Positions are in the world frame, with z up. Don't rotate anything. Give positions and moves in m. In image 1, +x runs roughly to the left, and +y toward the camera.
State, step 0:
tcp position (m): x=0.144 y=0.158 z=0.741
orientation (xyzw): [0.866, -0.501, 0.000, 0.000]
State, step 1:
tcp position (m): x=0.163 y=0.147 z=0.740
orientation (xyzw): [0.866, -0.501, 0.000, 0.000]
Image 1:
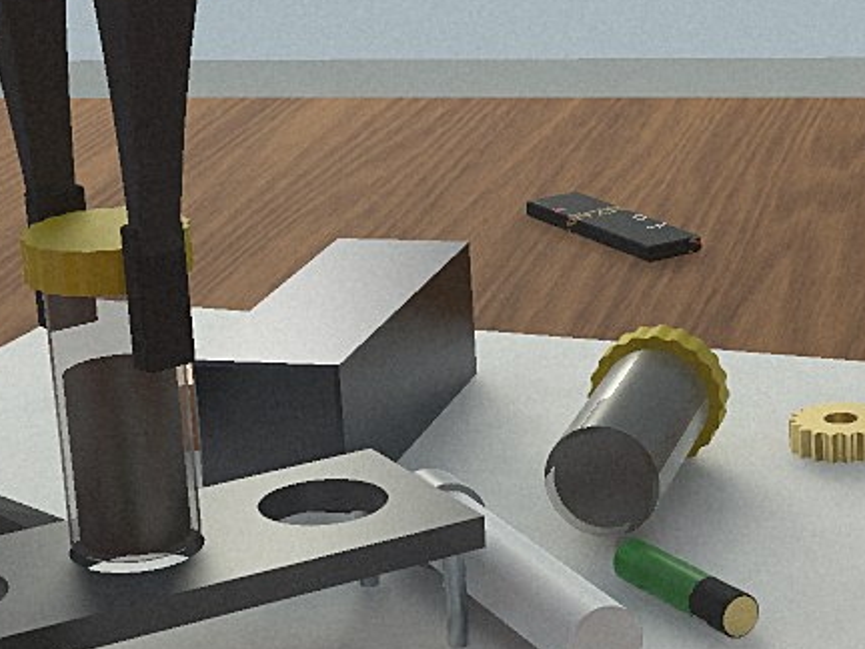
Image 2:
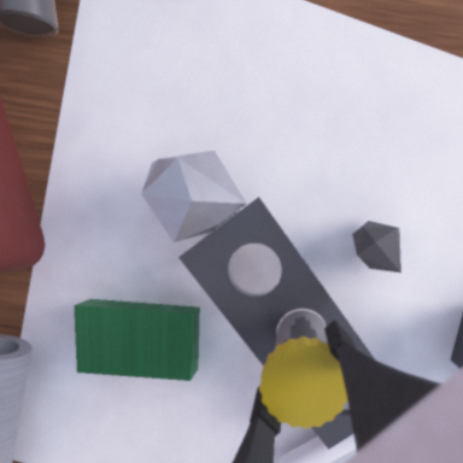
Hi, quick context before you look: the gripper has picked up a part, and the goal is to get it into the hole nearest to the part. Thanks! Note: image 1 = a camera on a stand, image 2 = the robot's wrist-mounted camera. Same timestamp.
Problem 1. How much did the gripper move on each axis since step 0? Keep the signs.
x=0.019 y=-0.011 z=-0.001

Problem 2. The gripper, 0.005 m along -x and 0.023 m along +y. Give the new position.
x=0.158 y=0.170 z=0.740

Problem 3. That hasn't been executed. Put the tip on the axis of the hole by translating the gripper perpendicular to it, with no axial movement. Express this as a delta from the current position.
x=0.000 y=0.000 z=0.000
